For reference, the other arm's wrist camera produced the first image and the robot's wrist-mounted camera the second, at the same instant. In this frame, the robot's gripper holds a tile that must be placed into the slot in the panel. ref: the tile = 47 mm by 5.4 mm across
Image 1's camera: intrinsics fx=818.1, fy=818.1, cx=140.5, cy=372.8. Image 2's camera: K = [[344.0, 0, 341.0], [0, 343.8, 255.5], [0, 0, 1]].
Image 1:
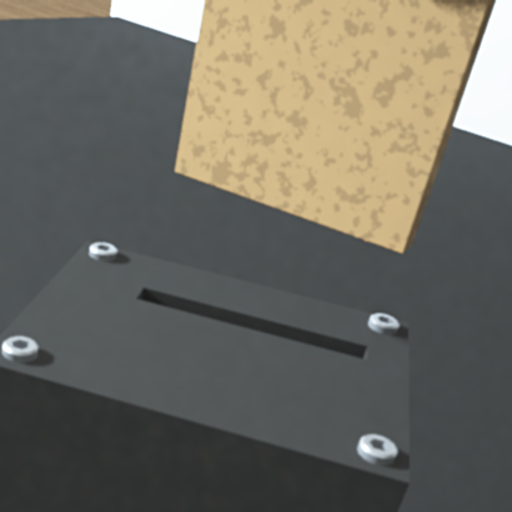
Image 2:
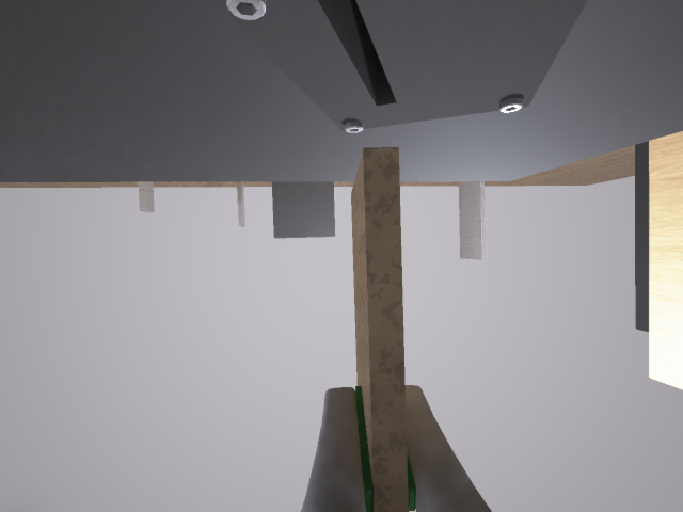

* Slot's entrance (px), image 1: [251, 322]
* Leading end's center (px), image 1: [287, 207]
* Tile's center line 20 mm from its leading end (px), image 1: [314, 99]
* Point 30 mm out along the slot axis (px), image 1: [286, 180]
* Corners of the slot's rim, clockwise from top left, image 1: [143, 287], [367, 346], [366, 359], [136, 298]
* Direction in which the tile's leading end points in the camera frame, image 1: [-0.14, 0.83, 0.53]
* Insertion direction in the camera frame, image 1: [-0.15, 0.83, 0.53]
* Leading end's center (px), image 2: [367, 177]
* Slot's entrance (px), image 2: [367, 63]
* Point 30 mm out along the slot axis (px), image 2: [370, 200]
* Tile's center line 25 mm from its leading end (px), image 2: [370, 290]
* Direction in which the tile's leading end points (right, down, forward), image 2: [-0.03, -1.00, -0.04]
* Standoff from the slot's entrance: 0.0250 m
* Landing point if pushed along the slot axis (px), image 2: [364, 60]
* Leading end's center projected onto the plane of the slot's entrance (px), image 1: [257, 323]
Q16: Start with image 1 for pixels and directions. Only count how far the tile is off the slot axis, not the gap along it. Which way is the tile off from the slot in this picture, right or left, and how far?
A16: Right, 1.3 mm
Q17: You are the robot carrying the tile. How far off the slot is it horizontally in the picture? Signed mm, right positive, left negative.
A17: +1.3 mm
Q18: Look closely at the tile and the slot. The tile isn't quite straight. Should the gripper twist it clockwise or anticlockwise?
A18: anticlockwise
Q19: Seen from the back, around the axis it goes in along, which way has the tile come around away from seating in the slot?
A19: Clockwise
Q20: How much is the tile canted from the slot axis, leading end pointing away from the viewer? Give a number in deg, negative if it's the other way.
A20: 0
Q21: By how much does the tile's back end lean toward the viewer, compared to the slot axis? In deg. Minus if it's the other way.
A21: 0
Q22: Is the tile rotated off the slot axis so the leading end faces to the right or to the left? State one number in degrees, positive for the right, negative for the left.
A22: 0
